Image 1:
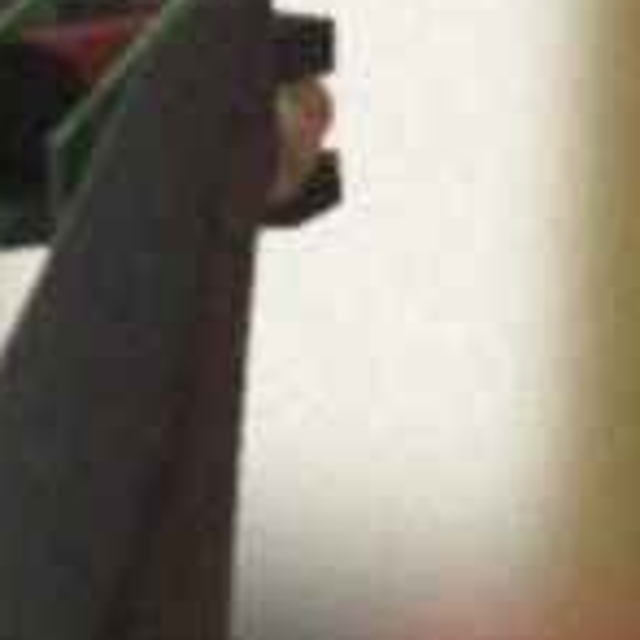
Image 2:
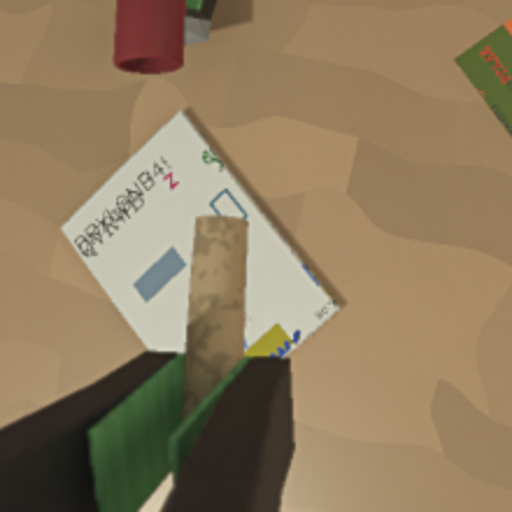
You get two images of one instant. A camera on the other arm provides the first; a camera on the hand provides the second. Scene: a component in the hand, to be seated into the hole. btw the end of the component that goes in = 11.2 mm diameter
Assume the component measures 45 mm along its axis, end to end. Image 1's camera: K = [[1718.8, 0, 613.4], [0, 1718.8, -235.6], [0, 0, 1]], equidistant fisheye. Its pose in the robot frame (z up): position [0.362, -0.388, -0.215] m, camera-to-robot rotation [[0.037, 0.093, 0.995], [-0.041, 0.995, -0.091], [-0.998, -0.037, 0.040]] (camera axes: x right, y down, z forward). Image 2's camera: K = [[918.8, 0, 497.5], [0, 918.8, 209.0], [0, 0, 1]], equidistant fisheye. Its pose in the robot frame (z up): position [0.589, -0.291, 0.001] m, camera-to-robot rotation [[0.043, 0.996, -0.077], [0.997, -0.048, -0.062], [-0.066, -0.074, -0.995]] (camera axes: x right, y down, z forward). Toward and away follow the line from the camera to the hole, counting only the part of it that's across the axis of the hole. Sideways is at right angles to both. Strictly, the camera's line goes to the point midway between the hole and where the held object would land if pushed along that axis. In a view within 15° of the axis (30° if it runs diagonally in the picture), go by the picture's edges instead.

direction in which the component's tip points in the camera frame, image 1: [0.09, -0.04, -1.00]
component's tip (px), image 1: x=265, y=165
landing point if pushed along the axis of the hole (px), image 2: x=222, y=65
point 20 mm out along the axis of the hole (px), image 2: x=146, y=167

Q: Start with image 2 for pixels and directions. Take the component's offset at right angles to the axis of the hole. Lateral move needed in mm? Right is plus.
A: -15 mm

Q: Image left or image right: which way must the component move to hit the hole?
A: Image left
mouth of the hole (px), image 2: x=148, y=65
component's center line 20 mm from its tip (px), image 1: x=280, y=138
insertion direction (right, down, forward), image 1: [-0.02, -0.09, -1.00]
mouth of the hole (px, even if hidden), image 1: x=167, y=75

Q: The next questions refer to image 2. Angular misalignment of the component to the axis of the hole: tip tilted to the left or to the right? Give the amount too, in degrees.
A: 5° right

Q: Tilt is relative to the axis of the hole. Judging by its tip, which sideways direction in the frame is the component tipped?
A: Right

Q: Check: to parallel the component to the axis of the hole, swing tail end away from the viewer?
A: yes

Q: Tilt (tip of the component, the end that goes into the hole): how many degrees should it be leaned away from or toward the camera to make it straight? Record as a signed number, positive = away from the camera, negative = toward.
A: -5°
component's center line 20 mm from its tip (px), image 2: x=215, y=325
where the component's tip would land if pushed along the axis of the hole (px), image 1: x=205, y=202
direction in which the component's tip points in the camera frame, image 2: [0.01, -0.98, 0.20]
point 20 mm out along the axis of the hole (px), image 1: x=212, y=61
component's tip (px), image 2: x=222, y=220
